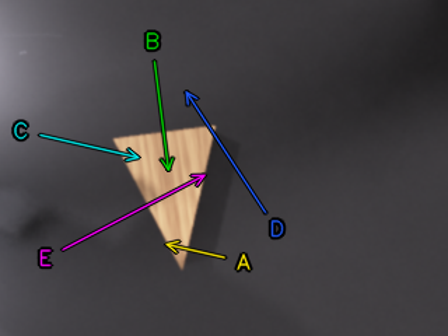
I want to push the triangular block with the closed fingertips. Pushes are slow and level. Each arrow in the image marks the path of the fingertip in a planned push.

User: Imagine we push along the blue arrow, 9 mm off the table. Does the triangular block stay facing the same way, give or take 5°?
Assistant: No

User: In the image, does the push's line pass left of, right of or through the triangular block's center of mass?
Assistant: Right of it

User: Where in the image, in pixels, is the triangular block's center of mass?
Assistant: (171, 178)

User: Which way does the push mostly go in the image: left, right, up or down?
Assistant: up

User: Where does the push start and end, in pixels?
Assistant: From (265, 212) to (186, 92)
